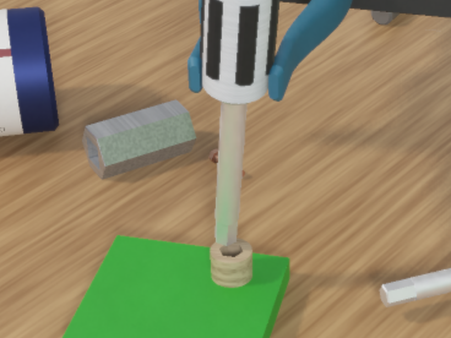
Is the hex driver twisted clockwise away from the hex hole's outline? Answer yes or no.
Yes

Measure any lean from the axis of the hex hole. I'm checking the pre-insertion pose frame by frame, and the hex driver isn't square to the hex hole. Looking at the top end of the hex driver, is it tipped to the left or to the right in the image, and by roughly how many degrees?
To the right, about 4°

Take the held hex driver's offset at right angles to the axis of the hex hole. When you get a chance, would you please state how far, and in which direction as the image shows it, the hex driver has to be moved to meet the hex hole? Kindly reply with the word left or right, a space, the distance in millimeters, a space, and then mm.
right 1.7 mm

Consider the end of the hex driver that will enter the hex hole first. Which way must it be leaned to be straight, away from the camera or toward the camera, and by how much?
Toward the camera, 8°

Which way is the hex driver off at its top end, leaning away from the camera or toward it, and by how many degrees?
Toward the camera, 8°

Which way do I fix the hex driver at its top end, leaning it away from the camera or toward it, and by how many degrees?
Away from the camera, 8°

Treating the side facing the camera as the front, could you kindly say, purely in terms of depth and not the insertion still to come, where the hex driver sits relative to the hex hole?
Behind it

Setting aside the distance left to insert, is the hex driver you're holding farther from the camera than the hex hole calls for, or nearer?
Farther

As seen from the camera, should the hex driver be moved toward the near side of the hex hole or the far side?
near
